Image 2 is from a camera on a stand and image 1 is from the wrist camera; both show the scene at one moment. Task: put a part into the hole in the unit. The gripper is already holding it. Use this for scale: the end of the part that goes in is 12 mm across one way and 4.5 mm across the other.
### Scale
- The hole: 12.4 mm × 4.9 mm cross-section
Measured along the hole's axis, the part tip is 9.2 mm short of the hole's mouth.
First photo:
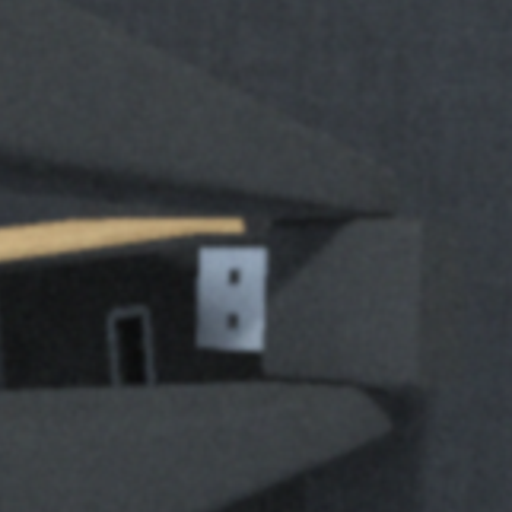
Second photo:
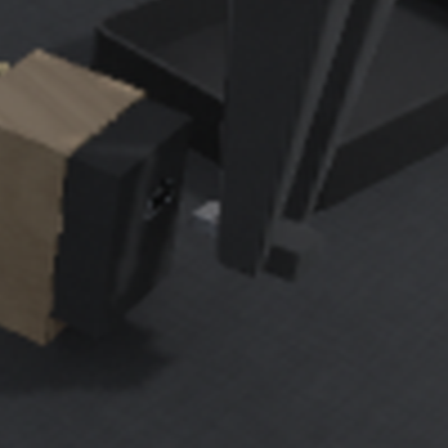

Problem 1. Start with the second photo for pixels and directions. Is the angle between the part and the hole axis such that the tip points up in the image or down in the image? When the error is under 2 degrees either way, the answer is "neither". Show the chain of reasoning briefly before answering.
Tip at [200, 213]
30 mm back along its center line: [298, 254]
If it were straight, that would be at [298, 254]
The difference has a component of 0.0 px up in the image
At about 3.74 px/mm, that's 0.0 / 3.74 = 0.0 mm
Its tail end leans asin(0.0 / 30) = 0° that way
Final answer: neither
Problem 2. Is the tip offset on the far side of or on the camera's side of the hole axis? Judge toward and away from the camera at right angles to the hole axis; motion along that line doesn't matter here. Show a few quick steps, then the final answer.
The second photo: tip at [200, 213], hole at [160, 198]
The first photo: tip at [210, 298], hole at [132, 366]
Let g be the gap along the axis, d the offset away from the second photo's camera, and s the offset downward in the second photo
s ≈ -0.6 mm
In the second photo it looks 11.9 mm out along the axis: 0.93 g + 0.36 d = 11.9
In the first photo it looks -8.8 mm across the axis (down is positive): -0.92 d + 0.38 s = -8.8
Solving: g = 9.2 mm, d = 9.3 mm
Final answer: Far side
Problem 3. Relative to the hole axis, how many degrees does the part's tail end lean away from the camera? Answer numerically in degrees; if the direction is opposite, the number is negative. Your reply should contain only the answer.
0
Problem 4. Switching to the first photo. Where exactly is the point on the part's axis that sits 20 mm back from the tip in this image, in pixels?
[342, 302]
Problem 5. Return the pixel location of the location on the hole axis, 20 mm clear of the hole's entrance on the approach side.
[257, 374]
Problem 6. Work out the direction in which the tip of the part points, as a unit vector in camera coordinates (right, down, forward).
[-0.82, -0.03, 0.57]
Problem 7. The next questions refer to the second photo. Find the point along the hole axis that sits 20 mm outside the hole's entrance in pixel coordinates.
[224, 225]
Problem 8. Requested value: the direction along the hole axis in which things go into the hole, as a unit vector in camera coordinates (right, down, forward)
[-0.84, -0.28, 0.47]
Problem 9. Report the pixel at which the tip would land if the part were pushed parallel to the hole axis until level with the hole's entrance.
[171, 201]
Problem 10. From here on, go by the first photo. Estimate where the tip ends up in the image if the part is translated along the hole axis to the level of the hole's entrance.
[154, 296]
